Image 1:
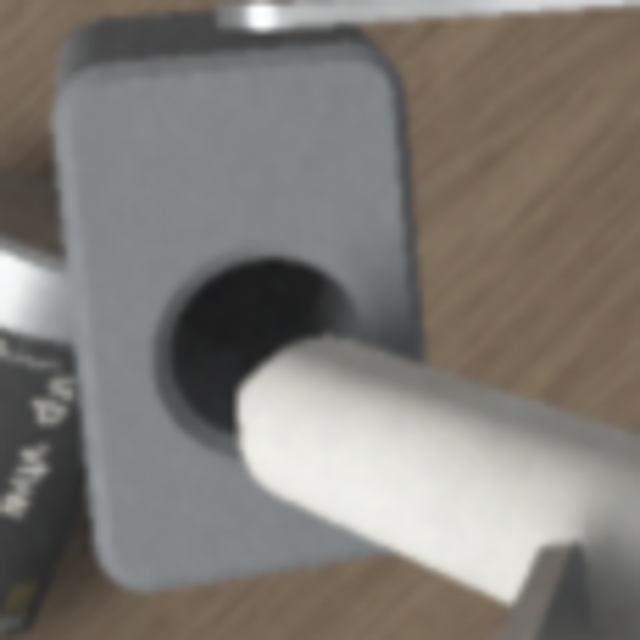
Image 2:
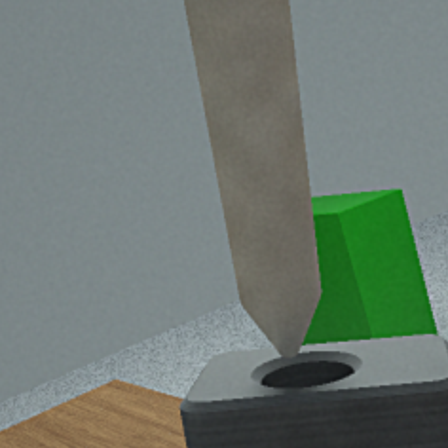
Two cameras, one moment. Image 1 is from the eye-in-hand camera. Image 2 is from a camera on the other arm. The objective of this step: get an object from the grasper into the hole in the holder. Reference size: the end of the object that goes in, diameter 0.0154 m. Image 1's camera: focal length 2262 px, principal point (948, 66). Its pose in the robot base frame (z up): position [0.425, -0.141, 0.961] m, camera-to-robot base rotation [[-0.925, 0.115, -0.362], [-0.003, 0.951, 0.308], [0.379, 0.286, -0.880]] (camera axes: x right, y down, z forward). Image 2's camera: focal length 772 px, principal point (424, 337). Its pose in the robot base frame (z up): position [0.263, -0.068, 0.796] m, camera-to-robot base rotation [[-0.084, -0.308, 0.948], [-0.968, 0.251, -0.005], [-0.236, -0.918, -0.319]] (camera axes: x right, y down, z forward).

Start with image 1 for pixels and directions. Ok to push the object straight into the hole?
No. Swing the object's rear end 20° to the left, pivoting on its leading end. Move the object 2.1 mm to the right and 2.9 mm toward the viewer. Then slide it straight in.
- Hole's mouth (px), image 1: (270, 352)
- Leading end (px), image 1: (258, 395)
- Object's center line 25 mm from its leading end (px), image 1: (375, 441)
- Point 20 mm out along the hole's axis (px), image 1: (286, 406)
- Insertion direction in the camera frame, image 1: [-0.35, -0.13, 0.93]
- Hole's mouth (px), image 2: (307, 368)
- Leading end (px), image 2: (289, 352)
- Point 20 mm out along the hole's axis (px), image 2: (294, 270)
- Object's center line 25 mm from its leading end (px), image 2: (273, 242)
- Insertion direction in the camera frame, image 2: [0.07, 0.95, 0.29]
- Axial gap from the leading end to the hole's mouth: 3.2 mm
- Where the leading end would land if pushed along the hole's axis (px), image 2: (291, 367)
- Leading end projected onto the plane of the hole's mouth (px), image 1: (256, 386)
